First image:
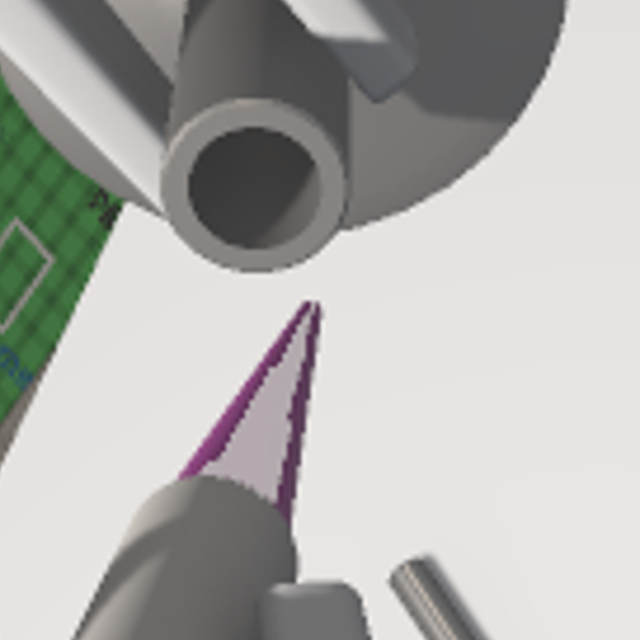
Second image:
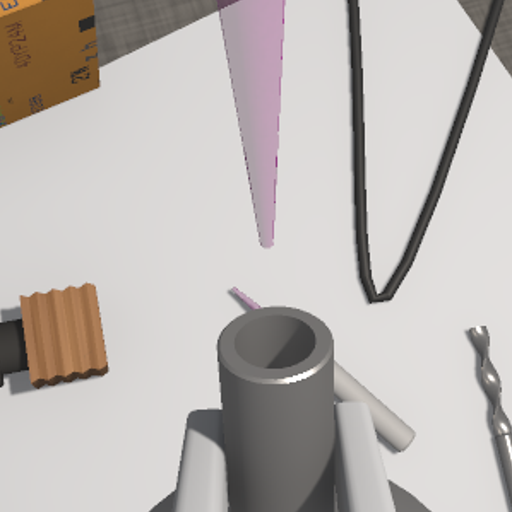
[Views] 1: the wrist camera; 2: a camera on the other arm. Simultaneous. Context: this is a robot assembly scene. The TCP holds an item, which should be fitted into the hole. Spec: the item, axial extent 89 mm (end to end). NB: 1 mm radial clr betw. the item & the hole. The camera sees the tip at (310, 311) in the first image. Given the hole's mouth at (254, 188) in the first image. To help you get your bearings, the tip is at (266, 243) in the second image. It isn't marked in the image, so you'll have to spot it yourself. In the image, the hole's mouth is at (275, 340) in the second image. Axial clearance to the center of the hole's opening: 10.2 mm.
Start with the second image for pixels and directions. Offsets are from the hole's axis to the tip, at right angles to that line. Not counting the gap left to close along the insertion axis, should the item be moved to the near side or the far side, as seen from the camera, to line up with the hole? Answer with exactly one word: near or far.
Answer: near
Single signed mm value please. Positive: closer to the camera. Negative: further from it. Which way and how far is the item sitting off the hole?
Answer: -6.7
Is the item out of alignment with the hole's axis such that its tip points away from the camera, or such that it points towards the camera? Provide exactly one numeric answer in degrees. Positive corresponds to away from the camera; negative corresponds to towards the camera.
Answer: 11.7
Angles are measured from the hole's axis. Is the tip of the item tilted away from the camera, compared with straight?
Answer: Yes
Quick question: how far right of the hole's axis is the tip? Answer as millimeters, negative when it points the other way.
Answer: -0.5
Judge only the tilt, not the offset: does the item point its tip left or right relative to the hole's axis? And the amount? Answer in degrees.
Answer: 0.6° right
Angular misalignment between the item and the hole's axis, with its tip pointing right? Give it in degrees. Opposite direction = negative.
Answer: 0.6
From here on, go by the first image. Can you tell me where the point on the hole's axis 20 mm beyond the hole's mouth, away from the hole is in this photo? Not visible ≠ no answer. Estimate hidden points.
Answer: (246, 310)
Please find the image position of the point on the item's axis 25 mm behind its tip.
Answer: (263, 430)
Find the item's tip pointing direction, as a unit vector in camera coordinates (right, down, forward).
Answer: [0.17, -0.13, 0.98]
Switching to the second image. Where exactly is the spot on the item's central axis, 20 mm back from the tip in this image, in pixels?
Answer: (258, 120)
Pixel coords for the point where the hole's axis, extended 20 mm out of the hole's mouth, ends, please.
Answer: (268, 206)
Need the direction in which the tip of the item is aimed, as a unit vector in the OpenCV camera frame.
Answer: [0.03, 0.77, 0.64]
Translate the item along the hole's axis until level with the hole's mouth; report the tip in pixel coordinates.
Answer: (269, 307)
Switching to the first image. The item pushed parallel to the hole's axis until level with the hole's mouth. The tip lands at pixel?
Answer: (312, 248)
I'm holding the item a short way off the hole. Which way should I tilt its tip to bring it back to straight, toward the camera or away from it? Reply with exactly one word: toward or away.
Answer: toward
